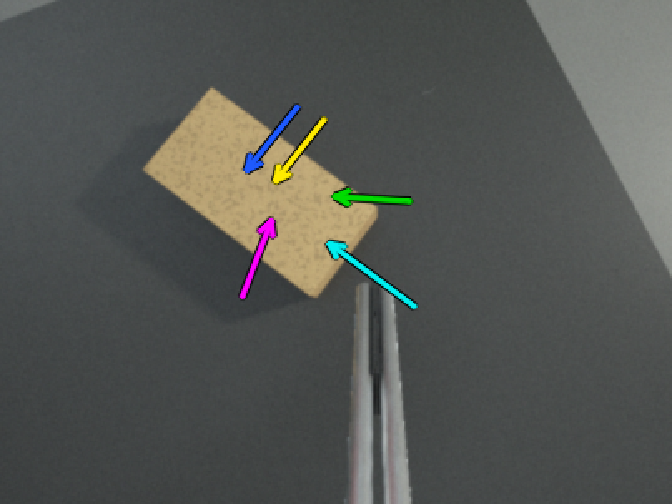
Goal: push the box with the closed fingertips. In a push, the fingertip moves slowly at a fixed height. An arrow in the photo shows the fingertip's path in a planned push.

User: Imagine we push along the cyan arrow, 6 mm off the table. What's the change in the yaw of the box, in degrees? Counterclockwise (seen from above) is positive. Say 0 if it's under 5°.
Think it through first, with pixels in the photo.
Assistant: The push goes from (414, 306) to (329, 243).
In the photo, it goes mostly left.
The center of mass is at (265, 194). Projected to the push's height, it's at (268, 198).
The push's line passes through the center of mass.
Pushing left, through the center of mass, slides it with almost no turn.
Answer: 0
